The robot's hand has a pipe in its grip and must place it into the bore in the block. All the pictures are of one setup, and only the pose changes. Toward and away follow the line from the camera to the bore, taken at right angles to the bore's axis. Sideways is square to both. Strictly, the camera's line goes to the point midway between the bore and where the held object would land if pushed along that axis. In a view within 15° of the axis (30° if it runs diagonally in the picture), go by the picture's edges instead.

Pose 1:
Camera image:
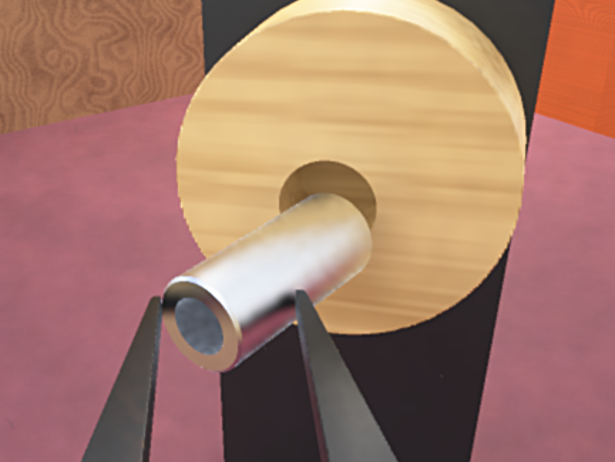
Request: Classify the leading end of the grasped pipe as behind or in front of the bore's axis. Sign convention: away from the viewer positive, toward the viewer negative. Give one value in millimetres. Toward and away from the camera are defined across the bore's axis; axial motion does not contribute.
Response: 2.9

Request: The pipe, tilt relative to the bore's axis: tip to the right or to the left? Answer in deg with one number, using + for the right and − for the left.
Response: 19

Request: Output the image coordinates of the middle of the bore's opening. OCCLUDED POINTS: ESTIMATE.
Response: (326,207)

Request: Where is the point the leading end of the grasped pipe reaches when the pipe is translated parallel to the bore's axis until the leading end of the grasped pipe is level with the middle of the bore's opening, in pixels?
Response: (337,223)

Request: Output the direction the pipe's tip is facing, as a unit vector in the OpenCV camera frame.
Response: [0.68, -0.44, 0.58]

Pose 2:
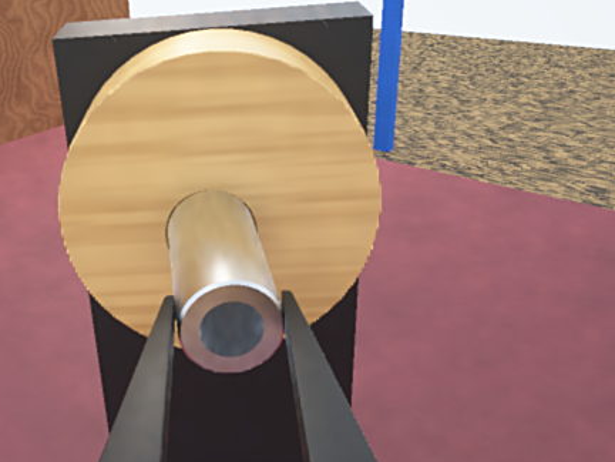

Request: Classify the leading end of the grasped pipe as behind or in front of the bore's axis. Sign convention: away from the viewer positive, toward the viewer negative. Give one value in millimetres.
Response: -2.7

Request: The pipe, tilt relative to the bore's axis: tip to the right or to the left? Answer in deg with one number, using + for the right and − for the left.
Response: -5

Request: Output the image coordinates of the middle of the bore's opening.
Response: (211,233)

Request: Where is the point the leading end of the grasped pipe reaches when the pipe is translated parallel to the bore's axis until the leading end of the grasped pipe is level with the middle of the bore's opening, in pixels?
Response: (210,224)

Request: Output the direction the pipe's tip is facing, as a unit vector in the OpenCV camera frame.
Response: [-0.03, -0.51, 0.86]

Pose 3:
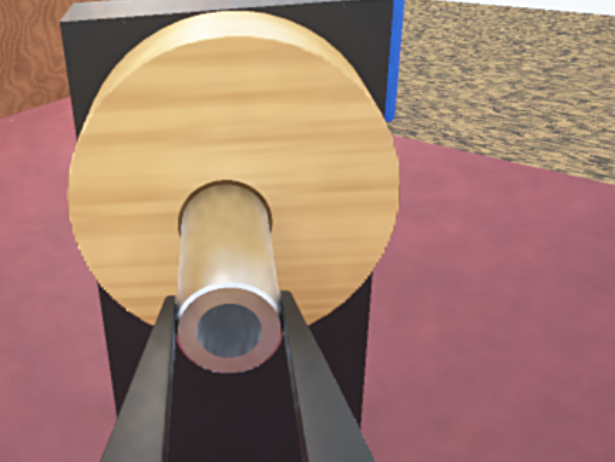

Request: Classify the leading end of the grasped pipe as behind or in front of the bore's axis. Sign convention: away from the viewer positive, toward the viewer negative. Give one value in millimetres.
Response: 0.0

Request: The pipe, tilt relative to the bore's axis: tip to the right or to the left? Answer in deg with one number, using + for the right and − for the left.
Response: 0

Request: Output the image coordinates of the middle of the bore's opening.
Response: (224,224)

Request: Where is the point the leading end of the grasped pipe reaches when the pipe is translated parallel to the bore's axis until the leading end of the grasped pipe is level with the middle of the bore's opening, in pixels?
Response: (224,224)

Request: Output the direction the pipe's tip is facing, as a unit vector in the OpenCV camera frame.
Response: [0.05, -0.54, 0.84]

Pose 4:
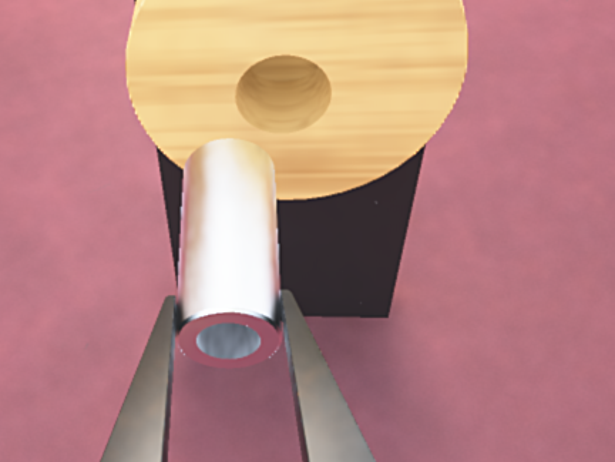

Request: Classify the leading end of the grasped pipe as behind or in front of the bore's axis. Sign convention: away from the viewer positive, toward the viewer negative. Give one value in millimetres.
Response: 4.3

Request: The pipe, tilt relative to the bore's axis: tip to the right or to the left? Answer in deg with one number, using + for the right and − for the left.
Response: -3

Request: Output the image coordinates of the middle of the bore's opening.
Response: (282,96)

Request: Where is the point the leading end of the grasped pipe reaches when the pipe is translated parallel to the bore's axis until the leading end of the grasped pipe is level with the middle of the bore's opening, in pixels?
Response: (233,108)

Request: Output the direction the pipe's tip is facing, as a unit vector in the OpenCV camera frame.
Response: [0.05, -0.81, 0.58]

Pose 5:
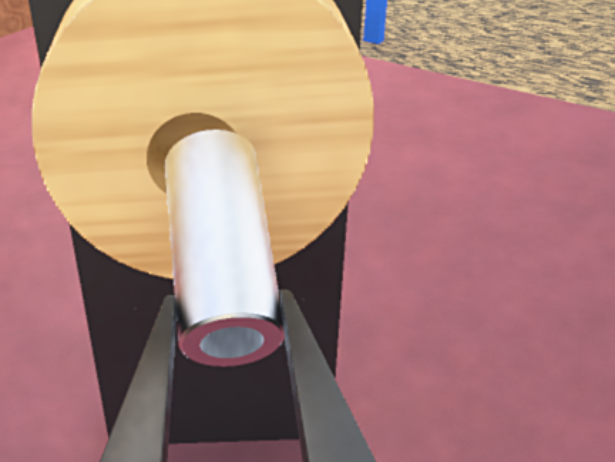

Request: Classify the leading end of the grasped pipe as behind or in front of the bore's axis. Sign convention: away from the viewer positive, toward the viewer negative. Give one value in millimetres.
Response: -2.6

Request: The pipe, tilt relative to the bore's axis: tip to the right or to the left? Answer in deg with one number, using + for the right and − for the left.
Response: -4

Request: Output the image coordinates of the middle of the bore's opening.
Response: (194,159)

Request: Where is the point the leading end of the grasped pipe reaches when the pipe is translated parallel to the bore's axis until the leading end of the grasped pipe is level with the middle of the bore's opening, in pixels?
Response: (209,149)

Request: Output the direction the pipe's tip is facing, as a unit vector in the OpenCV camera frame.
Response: [-0.06, -0.86, 0.51]

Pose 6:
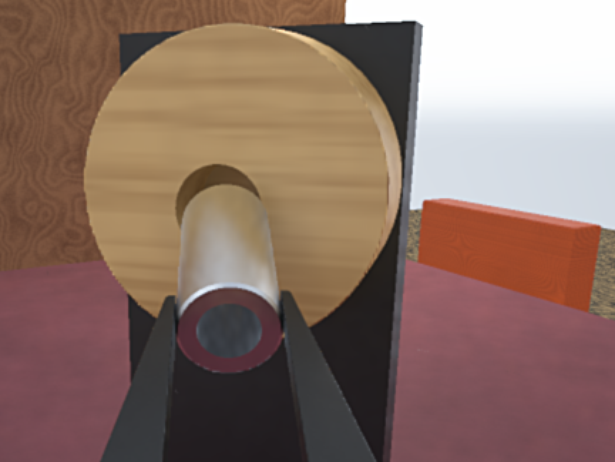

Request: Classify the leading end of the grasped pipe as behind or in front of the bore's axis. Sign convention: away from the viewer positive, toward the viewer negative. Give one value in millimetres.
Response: -2.7

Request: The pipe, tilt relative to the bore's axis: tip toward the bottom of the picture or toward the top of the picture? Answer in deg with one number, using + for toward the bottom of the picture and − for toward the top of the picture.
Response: -23

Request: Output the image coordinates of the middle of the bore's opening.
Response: (217,210)

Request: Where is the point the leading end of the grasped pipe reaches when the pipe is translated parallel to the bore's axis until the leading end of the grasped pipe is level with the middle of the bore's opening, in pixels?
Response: (233,220)

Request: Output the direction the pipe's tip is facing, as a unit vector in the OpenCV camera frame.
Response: [0.05, -0.54, 0.84]

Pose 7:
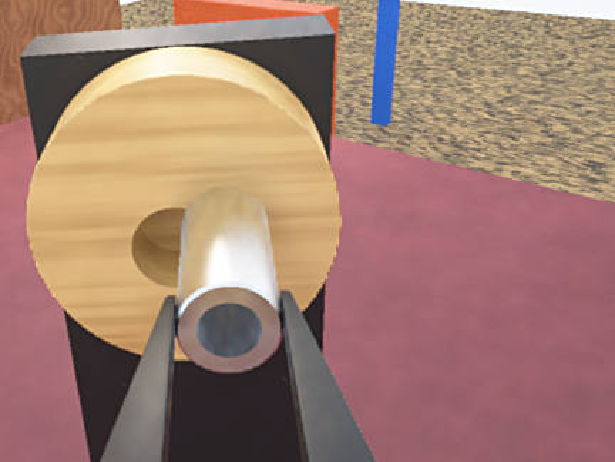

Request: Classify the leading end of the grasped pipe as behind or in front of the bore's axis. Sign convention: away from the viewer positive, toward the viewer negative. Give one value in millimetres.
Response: -9.8

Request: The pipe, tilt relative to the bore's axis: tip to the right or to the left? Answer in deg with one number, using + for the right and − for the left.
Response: 0

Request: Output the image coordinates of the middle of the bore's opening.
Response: (176,249)

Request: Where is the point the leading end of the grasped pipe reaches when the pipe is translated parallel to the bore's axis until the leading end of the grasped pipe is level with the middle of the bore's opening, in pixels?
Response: (224,217)

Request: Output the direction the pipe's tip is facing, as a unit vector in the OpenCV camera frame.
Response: [0.05, -0.53, 0.84]

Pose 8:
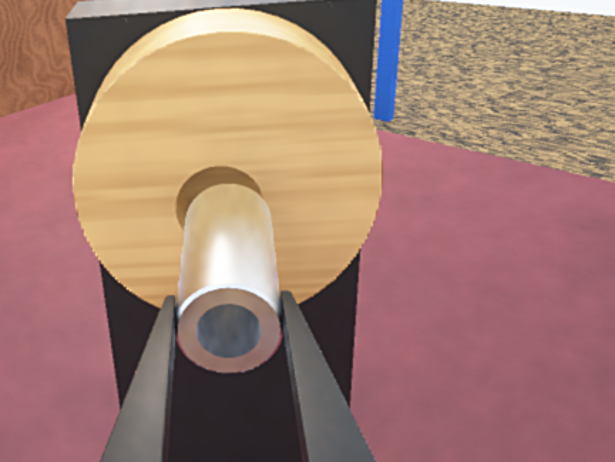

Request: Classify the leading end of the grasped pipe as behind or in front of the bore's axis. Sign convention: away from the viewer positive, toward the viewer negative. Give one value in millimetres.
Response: -2.5

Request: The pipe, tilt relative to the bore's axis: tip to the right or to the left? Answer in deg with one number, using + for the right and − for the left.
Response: 1

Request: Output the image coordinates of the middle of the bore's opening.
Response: (219,208)

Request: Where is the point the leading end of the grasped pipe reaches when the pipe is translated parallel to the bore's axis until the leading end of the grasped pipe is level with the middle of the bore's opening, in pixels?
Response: (227,199)

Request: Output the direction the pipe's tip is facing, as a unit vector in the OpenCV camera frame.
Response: [0.07, -0.55, 0.83]
